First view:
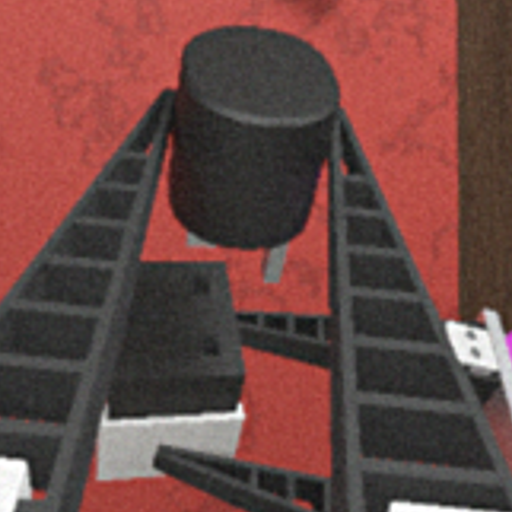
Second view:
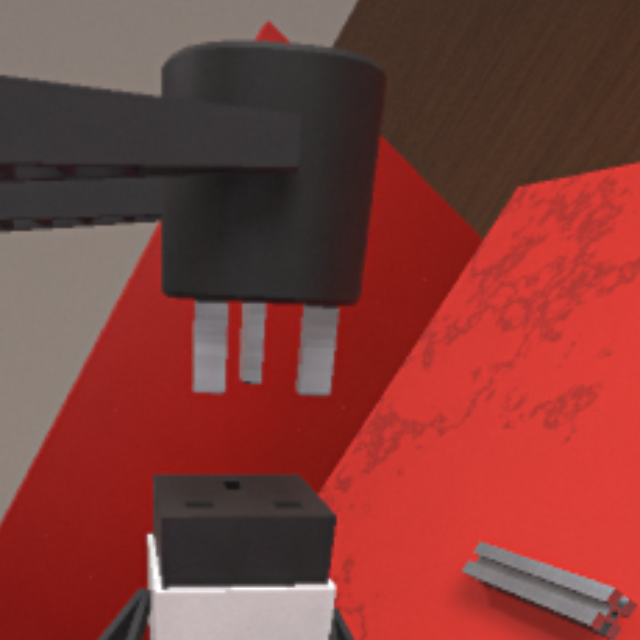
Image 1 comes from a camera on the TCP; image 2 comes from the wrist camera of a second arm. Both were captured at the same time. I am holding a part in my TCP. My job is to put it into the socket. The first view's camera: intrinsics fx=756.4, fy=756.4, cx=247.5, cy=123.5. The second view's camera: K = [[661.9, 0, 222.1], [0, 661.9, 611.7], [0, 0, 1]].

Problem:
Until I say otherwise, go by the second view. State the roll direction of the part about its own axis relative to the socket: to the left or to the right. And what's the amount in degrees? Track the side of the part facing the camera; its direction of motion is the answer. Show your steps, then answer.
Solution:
Across its leading end, its midline runs from (190, 384) to (316, 388)
Matched to the socket, that would run from (190, 385) to (316, 388)
So it's rolled about 2° to the left
Final answer: left, 2 degrees
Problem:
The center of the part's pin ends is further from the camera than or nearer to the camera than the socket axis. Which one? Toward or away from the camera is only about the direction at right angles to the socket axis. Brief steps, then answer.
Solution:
The second view: leading end at (254, 386), socket at (238, 493)
The first view: leading end at (228, 243), socket at (172, 314)
Let g be the gap along the axis, d the offset away from the second view's camera, and s the offset to the right in the second view
s ≈ 2.3 mm
In the second view it looks 23.5 mm out along the axis: 0.96 g + 0.28 d = 23.5
In the first view it looks 12.1 mm across the axis (right is positive): -1.0 d = 12.1
Solving: g = 28.0 mm, d = -12.1 mm
Final answer: nearer
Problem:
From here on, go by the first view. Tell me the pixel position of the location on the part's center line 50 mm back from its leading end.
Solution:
(257, 87)
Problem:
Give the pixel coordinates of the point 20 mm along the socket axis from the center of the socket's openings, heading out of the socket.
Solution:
(179, 265)
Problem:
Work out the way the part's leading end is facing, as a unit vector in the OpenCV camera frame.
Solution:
[-0.15, 0.81, 0.57]
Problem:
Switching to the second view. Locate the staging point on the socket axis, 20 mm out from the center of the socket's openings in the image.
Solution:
(242, 413)
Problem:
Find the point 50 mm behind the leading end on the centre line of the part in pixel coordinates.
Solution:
(271, 107)
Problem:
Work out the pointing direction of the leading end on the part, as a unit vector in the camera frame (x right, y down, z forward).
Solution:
[-0.04, 0.89, 0.45]
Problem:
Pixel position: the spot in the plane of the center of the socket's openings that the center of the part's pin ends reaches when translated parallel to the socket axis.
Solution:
(246, 508)
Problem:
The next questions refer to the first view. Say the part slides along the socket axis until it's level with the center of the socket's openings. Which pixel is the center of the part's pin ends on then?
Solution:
(215, 313)
